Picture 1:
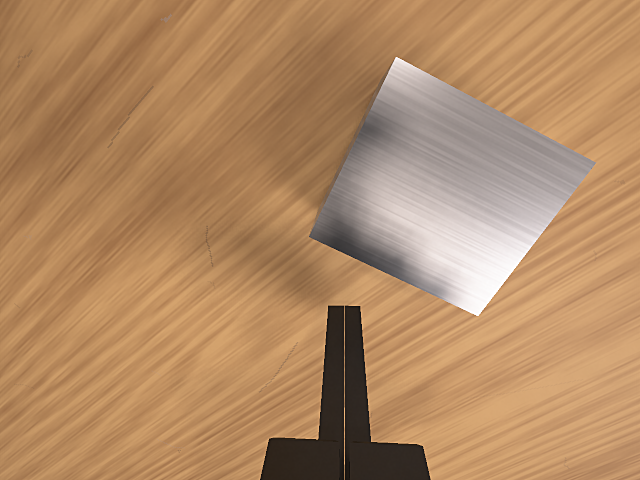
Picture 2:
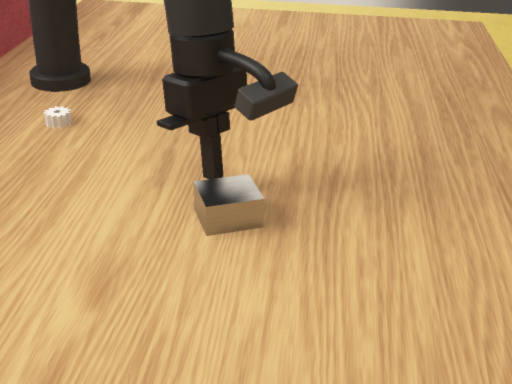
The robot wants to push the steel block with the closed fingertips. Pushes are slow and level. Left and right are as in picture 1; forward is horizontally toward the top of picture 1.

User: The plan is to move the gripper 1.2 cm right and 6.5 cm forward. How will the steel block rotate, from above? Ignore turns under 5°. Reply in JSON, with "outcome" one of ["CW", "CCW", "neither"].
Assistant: {"outcome": "CW"}

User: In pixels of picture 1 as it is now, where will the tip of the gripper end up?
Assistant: (383, 163)

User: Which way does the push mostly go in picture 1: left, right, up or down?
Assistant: up

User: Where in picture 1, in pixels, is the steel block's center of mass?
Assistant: (426, 192)

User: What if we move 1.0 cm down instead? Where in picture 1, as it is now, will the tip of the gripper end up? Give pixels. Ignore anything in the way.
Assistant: (344, 312)

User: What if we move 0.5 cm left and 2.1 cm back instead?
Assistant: (330, 365)

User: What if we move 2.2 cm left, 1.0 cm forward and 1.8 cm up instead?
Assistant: (283, 329)

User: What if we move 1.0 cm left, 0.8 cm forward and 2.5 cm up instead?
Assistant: (314, 348)
